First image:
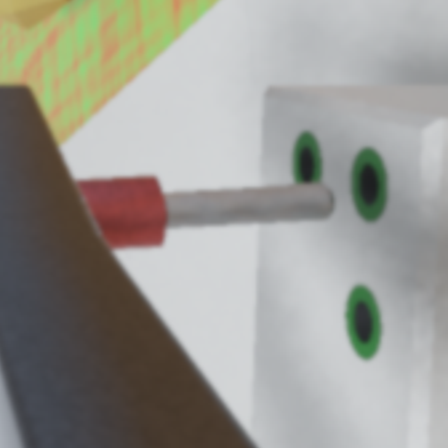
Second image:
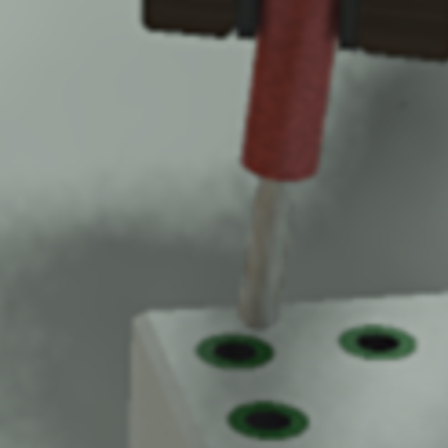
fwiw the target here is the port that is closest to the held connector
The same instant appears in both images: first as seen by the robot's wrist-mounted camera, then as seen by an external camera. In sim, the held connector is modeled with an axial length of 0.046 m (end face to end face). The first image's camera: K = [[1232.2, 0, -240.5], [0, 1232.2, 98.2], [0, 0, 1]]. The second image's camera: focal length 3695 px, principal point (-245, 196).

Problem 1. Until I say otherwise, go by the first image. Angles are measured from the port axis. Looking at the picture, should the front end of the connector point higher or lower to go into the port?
lower

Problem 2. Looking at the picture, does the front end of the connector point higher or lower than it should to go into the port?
higher

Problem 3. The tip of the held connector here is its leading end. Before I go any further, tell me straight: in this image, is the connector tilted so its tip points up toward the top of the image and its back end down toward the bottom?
Yes

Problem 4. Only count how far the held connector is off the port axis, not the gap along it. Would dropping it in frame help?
No

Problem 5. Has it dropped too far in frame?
Yes

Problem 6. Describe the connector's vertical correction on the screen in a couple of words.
Move it up

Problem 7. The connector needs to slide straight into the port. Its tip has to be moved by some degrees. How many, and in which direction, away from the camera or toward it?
4 degrees, away from the camera.

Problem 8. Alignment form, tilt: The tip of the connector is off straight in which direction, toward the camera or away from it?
The tip is off straight by 4° toward the camera.

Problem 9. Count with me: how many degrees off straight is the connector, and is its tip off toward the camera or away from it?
4 degrees, toward the camera.

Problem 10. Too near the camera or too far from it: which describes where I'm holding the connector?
Too far from it.

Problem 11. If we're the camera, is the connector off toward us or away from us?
away from us
